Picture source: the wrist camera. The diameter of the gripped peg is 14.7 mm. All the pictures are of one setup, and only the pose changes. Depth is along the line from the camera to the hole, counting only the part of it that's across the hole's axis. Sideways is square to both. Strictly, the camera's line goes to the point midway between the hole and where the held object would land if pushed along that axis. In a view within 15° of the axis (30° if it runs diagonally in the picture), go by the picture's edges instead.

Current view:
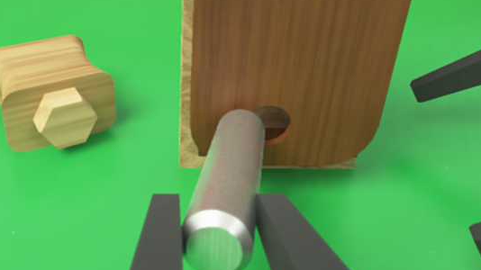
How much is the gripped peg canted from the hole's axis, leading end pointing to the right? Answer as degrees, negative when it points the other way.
7.7
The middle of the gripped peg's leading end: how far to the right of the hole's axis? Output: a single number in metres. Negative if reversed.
-0.0081
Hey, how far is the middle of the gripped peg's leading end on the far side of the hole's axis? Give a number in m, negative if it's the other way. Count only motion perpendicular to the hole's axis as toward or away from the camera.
-0.0029
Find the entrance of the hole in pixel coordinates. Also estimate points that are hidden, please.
(267, 126)
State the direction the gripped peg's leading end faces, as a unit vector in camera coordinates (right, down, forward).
[0.21, -0.25, 0.94]
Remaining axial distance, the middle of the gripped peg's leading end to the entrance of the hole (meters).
0.0026 m

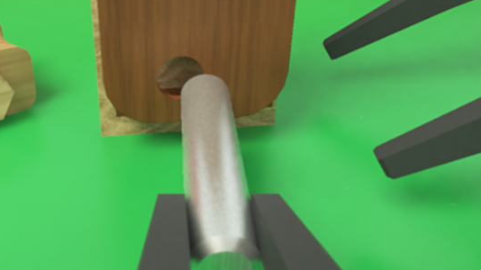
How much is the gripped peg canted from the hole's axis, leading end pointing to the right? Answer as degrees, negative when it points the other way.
7.3
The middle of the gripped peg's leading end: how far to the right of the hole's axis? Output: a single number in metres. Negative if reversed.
0.0058
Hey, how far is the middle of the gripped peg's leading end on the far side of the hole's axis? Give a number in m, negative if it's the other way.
0.0026
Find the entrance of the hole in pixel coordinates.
(180, 78)
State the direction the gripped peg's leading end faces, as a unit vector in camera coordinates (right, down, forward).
[0.00, -0.49, 0.87]
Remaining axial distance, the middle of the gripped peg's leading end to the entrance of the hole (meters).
0.0089 m

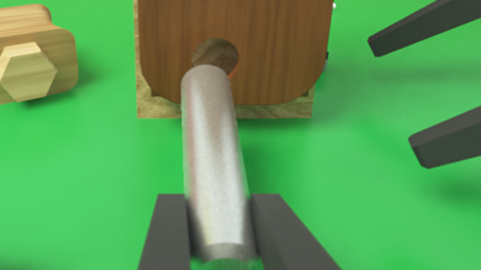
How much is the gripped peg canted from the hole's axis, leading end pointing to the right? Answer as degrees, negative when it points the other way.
1.7
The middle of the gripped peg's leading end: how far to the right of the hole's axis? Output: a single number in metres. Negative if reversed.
-0.0044
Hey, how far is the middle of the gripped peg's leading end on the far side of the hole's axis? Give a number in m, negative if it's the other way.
0.0008
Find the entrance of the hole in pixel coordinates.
(215, 60)
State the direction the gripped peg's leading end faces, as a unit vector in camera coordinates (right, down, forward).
[0.00, -0.56, 0.83]
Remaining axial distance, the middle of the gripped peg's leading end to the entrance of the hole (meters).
0.0126 m

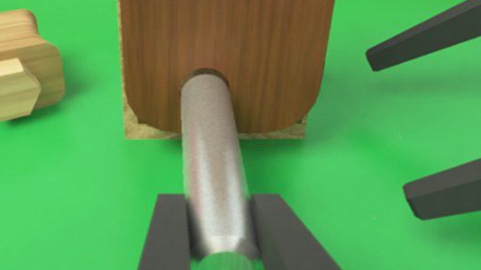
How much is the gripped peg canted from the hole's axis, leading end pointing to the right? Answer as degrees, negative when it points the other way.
0.0
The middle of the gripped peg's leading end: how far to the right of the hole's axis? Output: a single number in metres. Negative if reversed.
0.0000
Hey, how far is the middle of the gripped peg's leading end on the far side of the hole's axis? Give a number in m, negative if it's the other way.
0.0000
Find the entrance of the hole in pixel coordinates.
(204, 90)
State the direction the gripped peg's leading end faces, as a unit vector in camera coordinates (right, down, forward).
[0.00, -0.49, 0.87]
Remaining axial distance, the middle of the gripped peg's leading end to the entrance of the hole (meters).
0.0011 m

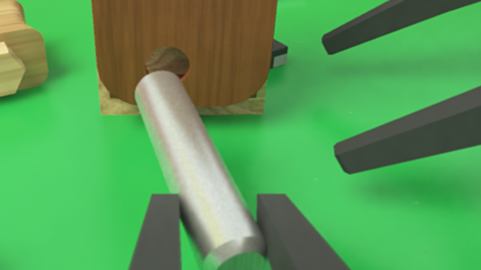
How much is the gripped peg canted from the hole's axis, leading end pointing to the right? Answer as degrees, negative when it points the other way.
-15.3
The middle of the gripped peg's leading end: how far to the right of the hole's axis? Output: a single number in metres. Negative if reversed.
-0.0031
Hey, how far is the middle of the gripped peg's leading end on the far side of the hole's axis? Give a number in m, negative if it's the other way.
-0.0049
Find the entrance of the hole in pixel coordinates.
(167, 66)
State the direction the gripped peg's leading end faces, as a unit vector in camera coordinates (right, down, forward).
[-0.26, -0.52, 0.82]
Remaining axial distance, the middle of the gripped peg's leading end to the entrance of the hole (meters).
0.0235 m

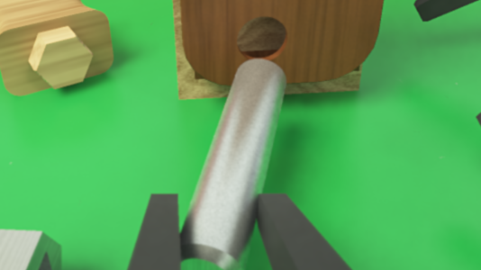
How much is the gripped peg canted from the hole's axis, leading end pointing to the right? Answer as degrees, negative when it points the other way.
19.7
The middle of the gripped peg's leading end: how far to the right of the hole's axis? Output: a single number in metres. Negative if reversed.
-0.0035
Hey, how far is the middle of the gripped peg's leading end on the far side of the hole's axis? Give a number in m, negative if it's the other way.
0.0049
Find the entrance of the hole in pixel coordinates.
(262, 39)
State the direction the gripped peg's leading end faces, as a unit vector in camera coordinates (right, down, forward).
[0.31, -0.60, 0.74]
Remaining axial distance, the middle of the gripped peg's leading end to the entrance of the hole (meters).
0.0122 m

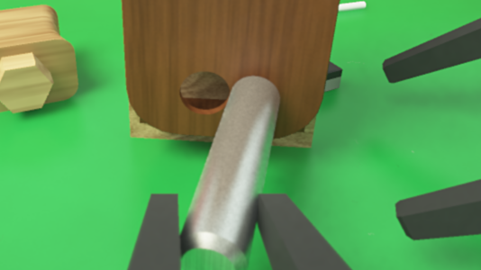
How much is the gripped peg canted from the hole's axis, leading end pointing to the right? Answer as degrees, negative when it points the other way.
10.5
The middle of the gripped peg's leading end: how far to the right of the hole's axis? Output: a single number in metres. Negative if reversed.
0.0157
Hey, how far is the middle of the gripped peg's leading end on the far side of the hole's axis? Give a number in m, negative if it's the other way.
-0.0004
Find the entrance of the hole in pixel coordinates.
(204, 93)
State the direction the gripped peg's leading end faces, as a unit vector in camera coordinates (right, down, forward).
[0.28, -0.48, 0.83]
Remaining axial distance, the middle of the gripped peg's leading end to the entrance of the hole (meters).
0.0011 m

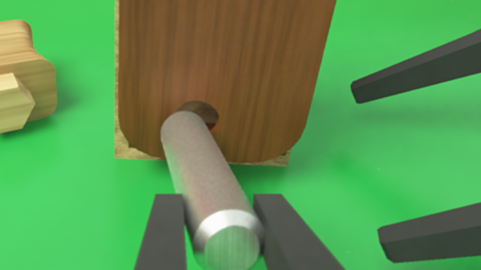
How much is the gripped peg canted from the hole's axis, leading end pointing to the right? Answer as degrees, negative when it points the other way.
-7.8
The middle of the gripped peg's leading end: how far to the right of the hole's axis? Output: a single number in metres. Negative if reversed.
-0.0040
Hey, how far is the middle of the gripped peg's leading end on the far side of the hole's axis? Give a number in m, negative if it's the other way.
0.0015
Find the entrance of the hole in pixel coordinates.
(195, 121)
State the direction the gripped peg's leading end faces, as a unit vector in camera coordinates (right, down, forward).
[-0.11, -0.24, 0.97]
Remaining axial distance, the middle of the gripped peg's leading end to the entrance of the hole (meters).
0.0032 m
